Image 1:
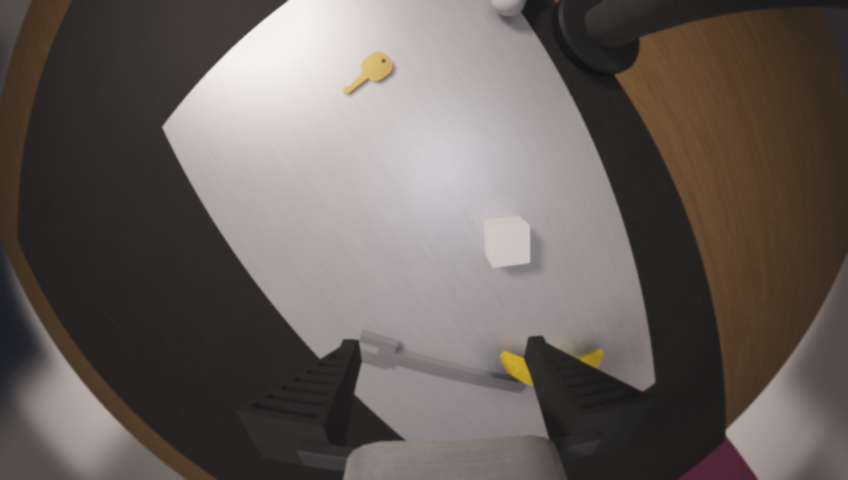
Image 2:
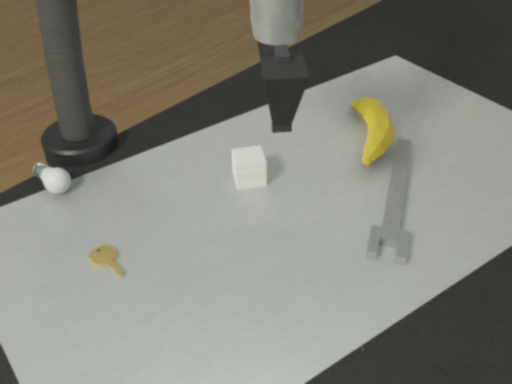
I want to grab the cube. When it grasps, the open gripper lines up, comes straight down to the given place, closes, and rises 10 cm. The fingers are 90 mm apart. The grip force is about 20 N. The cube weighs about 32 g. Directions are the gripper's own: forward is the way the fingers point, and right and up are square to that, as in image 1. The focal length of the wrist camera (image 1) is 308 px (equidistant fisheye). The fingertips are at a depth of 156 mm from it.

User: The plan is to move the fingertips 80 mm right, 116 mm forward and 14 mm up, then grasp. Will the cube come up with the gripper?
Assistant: Yes.

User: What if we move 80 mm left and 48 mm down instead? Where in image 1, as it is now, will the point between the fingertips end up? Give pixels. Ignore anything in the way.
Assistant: (317, 403)

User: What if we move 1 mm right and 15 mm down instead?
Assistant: (446, 372)

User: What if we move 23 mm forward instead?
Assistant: (442, 328)
